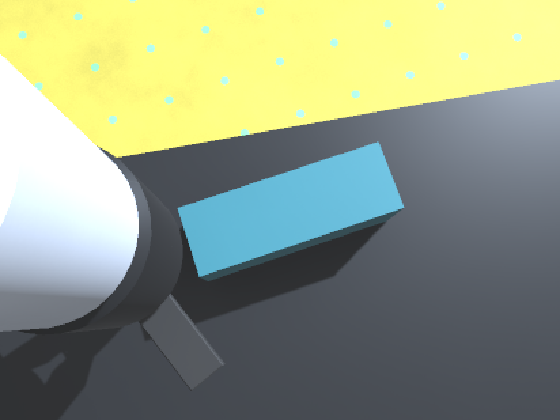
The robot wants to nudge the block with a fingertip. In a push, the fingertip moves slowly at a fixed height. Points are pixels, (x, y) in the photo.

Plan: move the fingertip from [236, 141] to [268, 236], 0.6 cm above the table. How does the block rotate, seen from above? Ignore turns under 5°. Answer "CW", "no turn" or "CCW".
CCW
